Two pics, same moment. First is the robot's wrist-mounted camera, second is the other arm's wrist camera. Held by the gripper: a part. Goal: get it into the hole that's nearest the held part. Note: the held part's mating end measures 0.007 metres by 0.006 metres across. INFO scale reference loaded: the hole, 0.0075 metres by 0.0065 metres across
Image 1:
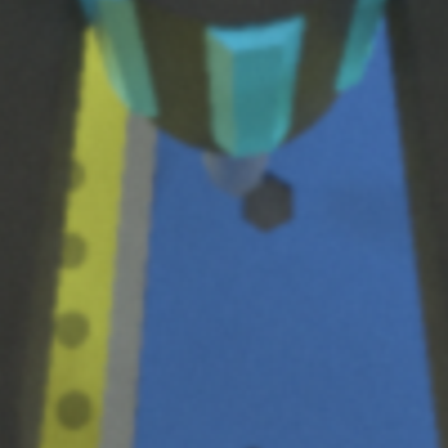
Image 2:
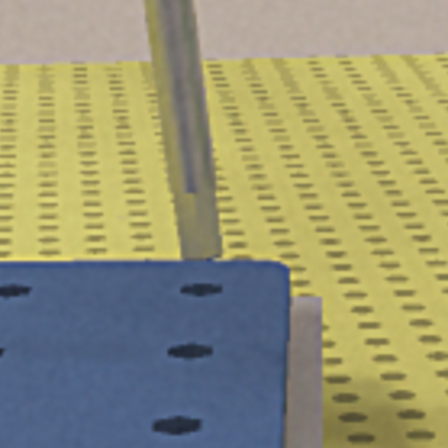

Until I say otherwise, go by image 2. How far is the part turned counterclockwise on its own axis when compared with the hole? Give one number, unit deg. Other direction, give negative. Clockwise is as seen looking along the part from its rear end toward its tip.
4
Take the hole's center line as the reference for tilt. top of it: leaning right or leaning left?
left
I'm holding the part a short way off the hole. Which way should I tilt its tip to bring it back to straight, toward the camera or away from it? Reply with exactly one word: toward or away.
away
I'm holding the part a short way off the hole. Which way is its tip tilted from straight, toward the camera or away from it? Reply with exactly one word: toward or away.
toward
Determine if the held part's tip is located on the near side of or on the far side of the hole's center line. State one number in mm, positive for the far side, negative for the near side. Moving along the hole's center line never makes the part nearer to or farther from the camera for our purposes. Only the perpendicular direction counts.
-1.5
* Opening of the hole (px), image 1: (266, 202)
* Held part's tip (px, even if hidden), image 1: (235, 167)
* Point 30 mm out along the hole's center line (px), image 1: (242, 154)
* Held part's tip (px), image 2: (202, 256)
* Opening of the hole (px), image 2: (190, 351)
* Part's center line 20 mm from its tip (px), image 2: (184, 117)
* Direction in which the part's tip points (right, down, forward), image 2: [0.10, 0.94, 0.33]
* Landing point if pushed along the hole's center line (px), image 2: (205, 354)
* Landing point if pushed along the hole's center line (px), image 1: (247, 190)
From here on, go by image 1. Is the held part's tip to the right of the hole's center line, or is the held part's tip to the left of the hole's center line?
Left
